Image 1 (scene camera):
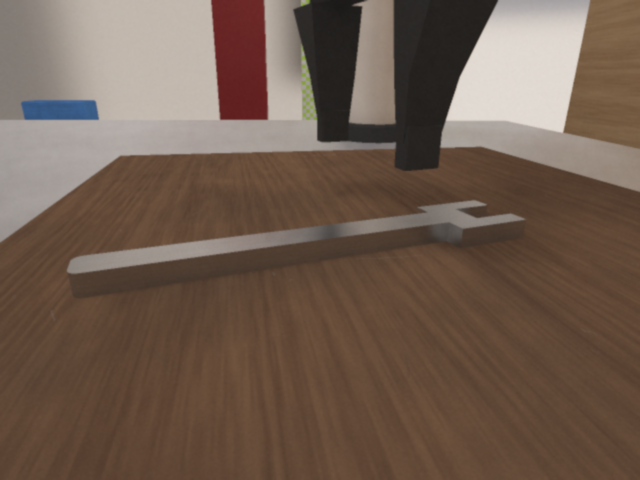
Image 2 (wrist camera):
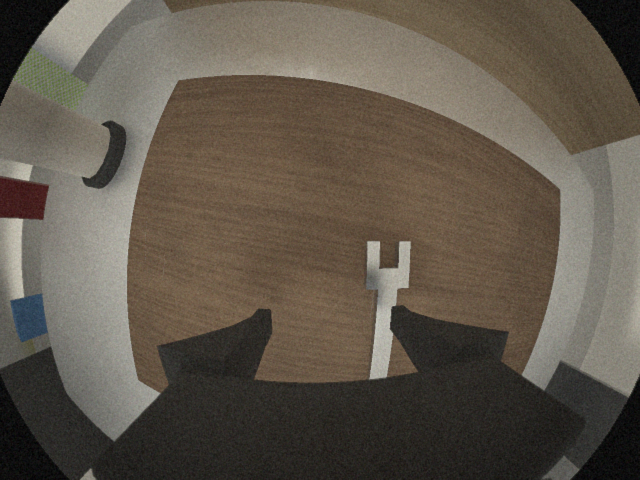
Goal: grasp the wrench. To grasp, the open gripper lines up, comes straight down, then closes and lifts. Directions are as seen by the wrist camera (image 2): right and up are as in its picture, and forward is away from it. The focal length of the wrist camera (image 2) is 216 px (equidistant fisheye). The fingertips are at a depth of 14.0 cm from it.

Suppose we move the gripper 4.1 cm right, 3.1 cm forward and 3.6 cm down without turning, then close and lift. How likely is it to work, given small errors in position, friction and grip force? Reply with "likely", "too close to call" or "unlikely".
likely

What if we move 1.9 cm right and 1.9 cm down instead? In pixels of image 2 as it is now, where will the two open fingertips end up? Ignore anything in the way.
(299, 346) and (411, 339)
